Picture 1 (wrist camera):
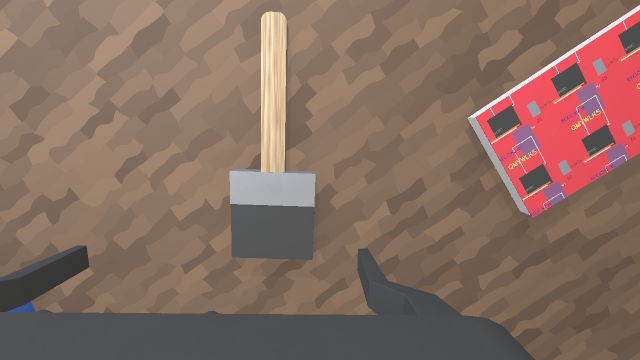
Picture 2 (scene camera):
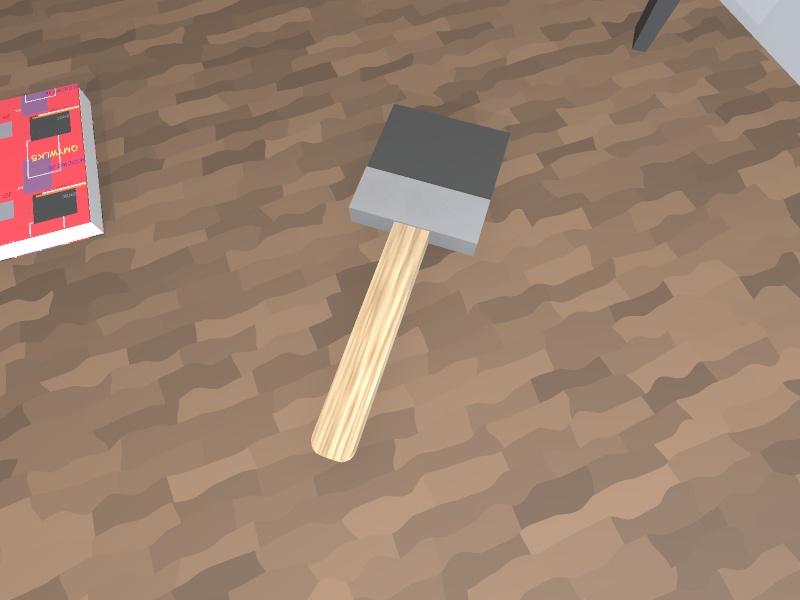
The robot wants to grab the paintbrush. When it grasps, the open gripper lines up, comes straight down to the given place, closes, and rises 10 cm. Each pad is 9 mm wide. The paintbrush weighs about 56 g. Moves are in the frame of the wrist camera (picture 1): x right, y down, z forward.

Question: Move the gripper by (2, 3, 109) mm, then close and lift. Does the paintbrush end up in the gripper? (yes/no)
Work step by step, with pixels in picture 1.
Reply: Open fingertips: (206, 221) and (341, 222)
Their height above the table: 6 mm
Way in: clear.
The fingers overlap it by 6 mm from their tips.
Width at the pads: 65 mm
Once gripped, the pads press on it head-on.
Weight: about 56 g
Center of mass: (274, 176), 38 mm horizontally from the middle of where it's gripped
The pads can hold that.
Answer: yes
